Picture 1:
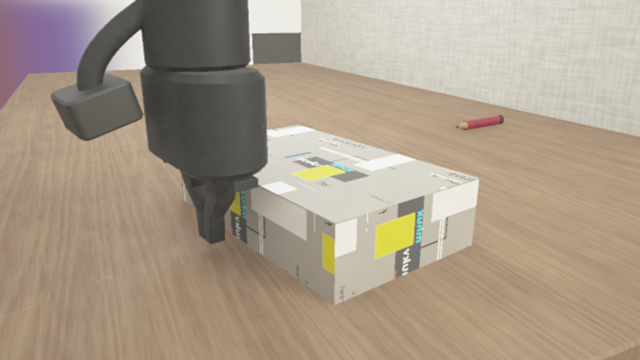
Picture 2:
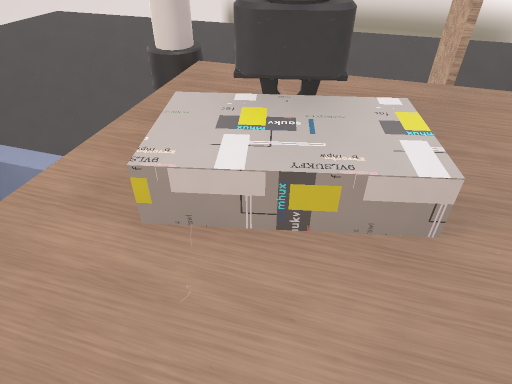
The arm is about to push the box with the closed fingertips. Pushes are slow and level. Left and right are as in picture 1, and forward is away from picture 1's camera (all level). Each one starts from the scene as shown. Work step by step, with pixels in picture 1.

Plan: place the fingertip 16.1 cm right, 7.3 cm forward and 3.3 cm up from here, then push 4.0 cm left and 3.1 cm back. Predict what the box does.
Center of mass: (311, 190)
Path: (423, 163) to (378, 174)
Looking along the push, its line passes 4.1 cm left of the center of mass.
Pushing on the left turns it clockwise.
Answer: It slides, and turns clockwise by about 10° (seen from above).

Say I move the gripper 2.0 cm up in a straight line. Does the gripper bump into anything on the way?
Path of the gripper's tip: (211, 237) to (209, 211)
Height above the table: 0.9 cm to 2.9 cm
Nothing is in the way.
Answer: No

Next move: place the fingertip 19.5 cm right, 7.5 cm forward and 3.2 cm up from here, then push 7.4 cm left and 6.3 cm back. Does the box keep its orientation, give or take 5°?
Center of mass: (311, 190)
Path: (464, 163) to (383, 189)
Looking along the push, its line passes 6.5 cm left of the center of mass.
Pushing on the left turns it clockwise.
Answer: No.

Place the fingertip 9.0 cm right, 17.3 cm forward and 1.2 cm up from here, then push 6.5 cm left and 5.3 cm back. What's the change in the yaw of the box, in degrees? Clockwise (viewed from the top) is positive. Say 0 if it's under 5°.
Center of mass: (311, 190)
Path: (333, 155) to (264, 170)
Looking along the push, its line passes 7.9 cm right of the center of mass.
Pushing on the right turns it counterclockwise.
Answer: -23

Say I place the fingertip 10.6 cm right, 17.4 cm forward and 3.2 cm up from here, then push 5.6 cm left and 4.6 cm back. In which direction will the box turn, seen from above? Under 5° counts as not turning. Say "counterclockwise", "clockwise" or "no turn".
Center of mass: (311, 190)
Path: (349, 135) to (291, 147)
Looking along the push, its line passes 6.9 cm right of the center of mass.
Pushing on the right turns it counterclockwise.
Answer: counterclockwise

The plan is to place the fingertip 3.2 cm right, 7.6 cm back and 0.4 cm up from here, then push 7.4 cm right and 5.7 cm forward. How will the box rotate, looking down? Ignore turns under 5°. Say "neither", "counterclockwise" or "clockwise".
Center of mass: (311, 190)
Path: (240, 290) to (365, 244)
Looking along the push, its line passes 8.0 cm right of the center of mass.
Pushing on the right turns it counterclockwise.
Answer: counterclockwise

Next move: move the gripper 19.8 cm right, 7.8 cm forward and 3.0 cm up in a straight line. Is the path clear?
Path of the gripper's tip: (211, 237) to (466, 165)
Height above the table: 0.9 cm to 3.9 cm
After 1.8 cm, a finger hits the box at (261, 185).
Answer: No

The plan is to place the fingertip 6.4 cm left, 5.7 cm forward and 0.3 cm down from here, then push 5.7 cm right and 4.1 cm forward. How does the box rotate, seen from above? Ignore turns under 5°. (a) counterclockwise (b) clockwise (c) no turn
Center of mass: (311, 190)
Path: (147, 211) to (227, 194)
Looking along the push, its line passes 8.0 cm left of the center of mass.
Pushing on the left turns it clockwise.
Answer: b
